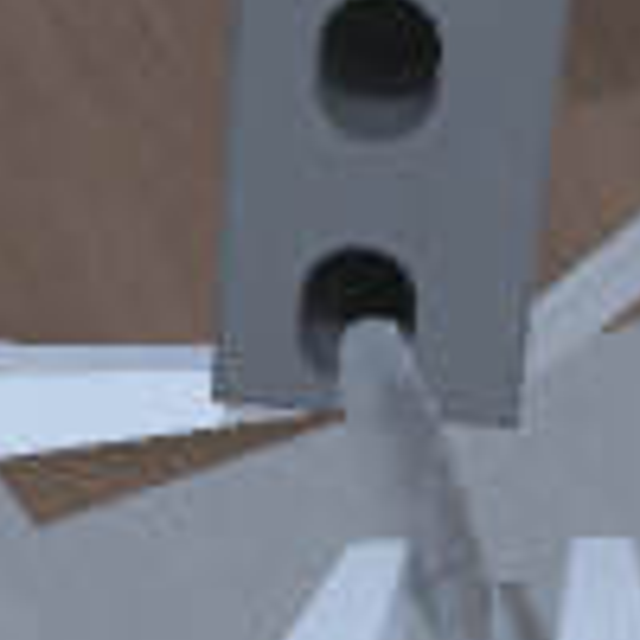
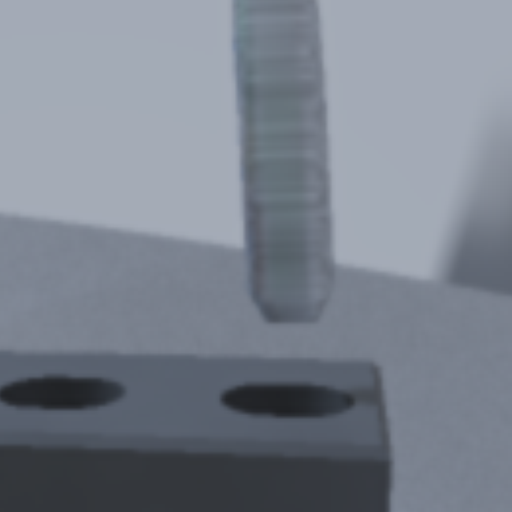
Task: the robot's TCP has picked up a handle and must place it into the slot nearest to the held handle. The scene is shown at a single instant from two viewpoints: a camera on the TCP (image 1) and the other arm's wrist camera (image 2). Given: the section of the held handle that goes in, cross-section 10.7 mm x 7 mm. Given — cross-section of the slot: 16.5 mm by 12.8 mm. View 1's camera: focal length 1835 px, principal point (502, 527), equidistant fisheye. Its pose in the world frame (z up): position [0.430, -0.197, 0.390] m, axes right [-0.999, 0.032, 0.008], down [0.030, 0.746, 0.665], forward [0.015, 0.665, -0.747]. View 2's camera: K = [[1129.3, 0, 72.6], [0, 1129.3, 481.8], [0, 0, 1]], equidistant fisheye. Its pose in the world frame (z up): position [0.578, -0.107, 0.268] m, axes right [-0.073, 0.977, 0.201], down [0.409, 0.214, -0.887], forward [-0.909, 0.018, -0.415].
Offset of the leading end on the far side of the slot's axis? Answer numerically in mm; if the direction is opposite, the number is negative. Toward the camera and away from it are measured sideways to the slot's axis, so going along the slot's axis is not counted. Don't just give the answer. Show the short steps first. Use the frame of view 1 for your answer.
View 1: leading end at (367, 354), slot at (356, 317)
View 2: leading end at (291, 321), slot at (287, 399)
Let g be the gap along the axis, d the offset away from view 1's camera, and s the offset to the right in view 1
s ≈ 1.6 mm
In view 1 it looks 3.7 mm out along the axis: 0.36 g + 0.93 d - 0.01 s = 3.7
In view 2 it looks 9.4 mm out along the axis: 0.95 g - 0.02 d + 0.32 s = 9.4
Solving: g = 9.4 mm, d = 0.4 mm
Answer: 0.4
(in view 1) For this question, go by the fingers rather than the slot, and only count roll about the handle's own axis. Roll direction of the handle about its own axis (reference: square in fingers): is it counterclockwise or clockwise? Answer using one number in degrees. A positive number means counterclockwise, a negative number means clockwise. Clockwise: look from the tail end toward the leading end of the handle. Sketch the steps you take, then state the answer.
Across its leading end, its midline runs from (347, 353) to (386, 354)
Square in the fingers, that would run from (347, 357) to (386, 351)
So it's rolled about 10° clockwise
Answer: -10
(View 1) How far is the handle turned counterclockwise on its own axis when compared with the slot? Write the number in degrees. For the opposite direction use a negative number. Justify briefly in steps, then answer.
Across its leading end, its midline runs from (347, 353) to (386, 354)
Matched to the slot, that would run from (347, 353) to (386, 354)
So it's rolled about 0°
Answer: 0
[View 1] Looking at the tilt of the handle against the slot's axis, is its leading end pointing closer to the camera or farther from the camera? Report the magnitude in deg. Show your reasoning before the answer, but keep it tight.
Leading end at (367, 354)
50 mm back along its center line: (443, 561)
If it were straight, that would be at (341, 588)
The difference has a component of 33.4 px closer to the camera
At about 10.87 px/mm, that's 33.4 / 10.87 = 3.1 mm
Its tail end leans asin(3.1 / 50) = 4° that way, so its leading end points farther from the camera
Answer: 4 deg farther
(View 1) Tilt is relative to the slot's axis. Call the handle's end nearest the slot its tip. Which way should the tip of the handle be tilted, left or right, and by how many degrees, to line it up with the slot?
Right, 9 degrees
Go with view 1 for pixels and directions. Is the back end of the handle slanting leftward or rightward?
It slants rightward.
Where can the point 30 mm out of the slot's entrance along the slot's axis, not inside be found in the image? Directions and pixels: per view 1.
(341, 431)
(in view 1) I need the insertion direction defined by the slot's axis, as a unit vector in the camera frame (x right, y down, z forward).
[-0.03, -0.46, 0.89]
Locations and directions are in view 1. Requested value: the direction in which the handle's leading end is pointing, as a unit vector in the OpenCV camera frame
[-0.19, -0.42, 0.89]
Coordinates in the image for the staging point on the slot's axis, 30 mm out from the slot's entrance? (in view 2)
(289, 153)
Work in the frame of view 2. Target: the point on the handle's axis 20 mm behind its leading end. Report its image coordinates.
(284, 156)
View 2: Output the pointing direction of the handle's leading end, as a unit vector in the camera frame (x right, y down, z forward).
[0.06, 0.97, 0.22]
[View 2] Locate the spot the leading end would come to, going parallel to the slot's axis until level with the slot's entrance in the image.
(290, 395)
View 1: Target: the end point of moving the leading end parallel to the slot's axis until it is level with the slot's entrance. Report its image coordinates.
(370, 322)
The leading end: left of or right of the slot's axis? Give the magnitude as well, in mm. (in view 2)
0.4 mm right
